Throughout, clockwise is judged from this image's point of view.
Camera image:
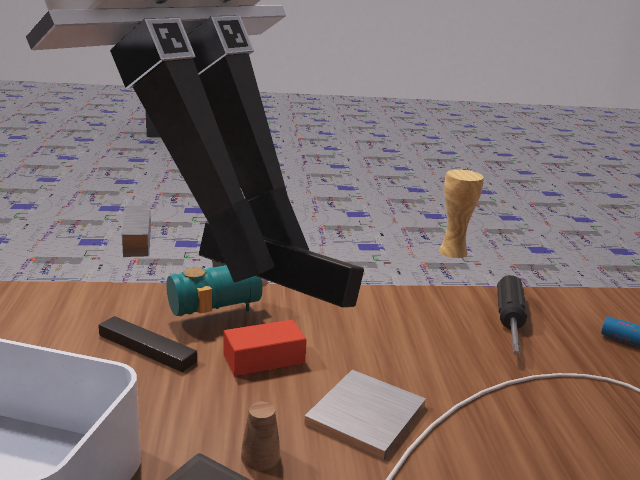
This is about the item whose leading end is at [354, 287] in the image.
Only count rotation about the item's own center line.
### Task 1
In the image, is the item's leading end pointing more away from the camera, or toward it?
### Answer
toward

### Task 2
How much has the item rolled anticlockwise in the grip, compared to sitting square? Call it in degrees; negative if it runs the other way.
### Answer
-20
